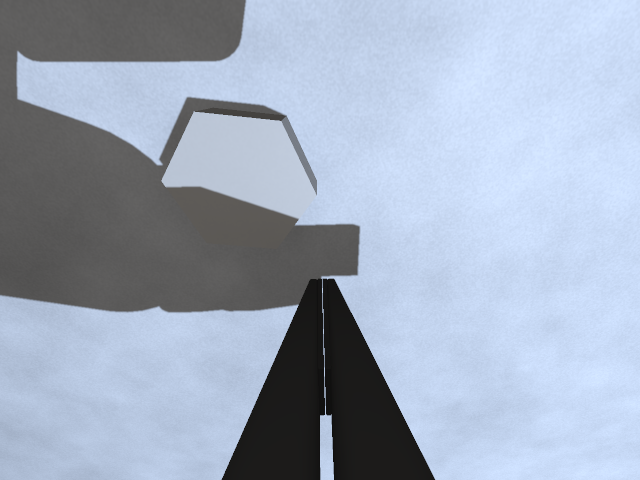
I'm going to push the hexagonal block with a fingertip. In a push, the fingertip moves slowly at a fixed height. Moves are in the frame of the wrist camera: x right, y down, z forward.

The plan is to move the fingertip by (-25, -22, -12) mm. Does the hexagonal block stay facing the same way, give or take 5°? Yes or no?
No

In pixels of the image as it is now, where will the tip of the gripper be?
(233, 231)

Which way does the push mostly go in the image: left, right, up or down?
left

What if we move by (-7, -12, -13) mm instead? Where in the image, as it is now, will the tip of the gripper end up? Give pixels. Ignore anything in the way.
(299, 266)
